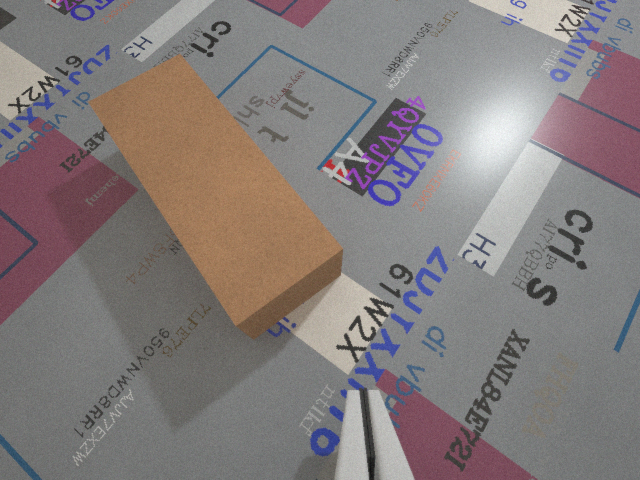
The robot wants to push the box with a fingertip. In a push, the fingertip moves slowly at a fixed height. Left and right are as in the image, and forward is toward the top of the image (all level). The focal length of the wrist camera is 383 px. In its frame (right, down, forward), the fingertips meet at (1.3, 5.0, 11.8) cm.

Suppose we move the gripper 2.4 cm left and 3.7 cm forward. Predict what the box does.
It slides along with almost no turn.
